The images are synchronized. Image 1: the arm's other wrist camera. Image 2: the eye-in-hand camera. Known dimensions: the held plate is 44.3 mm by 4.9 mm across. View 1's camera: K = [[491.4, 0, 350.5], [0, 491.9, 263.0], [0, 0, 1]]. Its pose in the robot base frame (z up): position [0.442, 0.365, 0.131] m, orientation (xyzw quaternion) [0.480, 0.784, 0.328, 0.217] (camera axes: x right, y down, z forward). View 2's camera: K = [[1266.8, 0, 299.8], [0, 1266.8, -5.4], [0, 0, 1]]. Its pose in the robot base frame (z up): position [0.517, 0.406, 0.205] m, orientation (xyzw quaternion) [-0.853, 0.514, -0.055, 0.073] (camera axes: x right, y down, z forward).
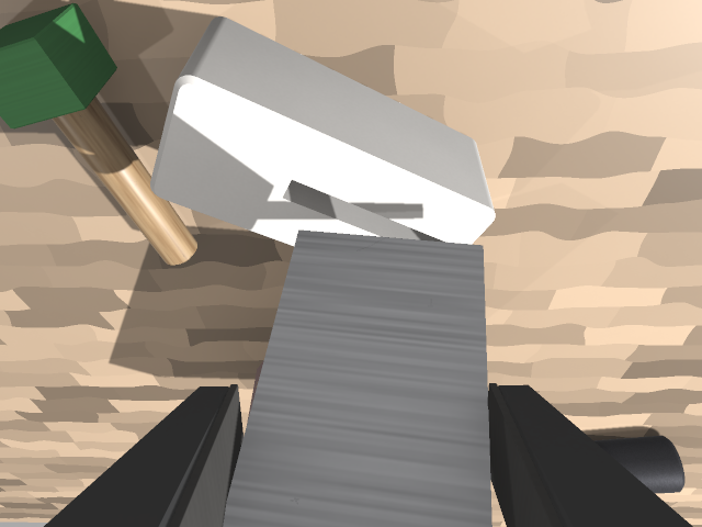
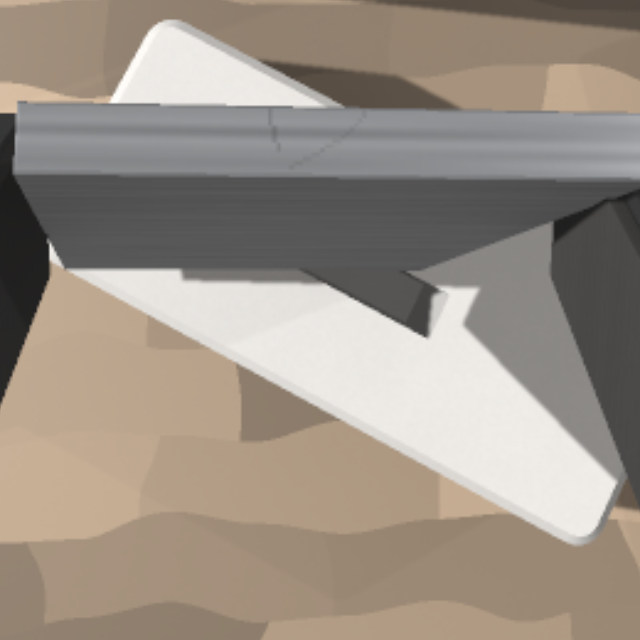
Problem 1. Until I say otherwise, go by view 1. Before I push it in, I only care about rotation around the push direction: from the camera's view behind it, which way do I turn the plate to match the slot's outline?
Clockwise

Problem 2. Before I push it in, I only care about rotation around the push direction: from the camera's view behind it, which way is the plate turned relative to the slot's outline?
Counterclockwise

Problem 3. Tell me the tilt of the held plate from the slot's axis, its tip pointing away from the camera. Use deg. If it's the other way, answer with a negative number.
-6

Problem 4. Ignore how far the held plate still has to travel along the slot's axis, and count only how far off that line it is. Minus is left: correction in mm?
-4.9 mm

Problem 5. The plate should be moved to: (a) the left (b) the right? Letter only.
a

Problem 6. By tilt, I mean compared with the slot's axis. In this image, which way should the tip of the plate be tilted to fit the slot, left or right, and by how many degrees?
Left, 7 degrees

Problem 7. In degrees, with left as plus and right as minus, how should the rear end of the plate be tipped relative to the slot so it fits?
-7°

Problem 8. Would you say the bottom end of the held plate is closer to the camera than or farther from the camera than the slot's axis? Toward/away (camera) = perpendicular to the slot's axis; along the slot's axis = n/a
Closer

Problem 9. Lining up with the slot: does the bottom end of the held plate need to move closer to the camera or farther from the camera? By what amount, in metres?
0.0017 m farther
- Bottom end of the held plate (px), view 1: [388, 243]
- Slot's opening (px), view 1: [368, 221]
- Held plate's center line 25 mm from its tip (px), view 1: [378, 333]
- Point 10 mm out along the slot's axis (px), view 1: [368, 248]
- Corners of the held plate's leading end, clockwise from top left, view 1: [298, 229], [483, 244], [479, 257], [301, 242]
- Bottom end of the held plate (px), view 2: [246, 250]
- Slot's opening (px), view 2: [285, 234]
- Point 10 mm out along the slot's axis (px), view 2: [285, 234]
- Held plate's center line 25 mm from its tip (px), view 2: [268, 226]
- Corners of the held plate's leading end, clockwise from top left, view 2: [66, 229], [420, 231], [421, 270], [64, 269]
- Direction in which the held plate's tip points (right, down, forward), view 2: [-0.13, 0.29, 0.95]
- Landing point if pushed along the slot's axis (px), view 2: [248, 248]
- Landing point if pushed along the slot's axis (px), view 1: [387, 216]

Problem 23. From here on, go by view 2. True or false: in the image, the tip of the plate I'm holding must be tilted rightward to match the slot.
True

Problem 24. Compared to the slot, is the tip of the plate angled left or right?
Left.

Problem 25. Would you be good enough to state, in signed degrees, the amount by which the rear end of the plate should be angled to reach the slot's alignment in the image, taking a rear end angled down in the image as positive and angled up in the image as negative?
+7°

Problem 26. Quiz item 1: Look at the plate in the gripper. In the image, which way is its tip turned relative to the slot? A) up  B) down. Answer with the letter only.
B
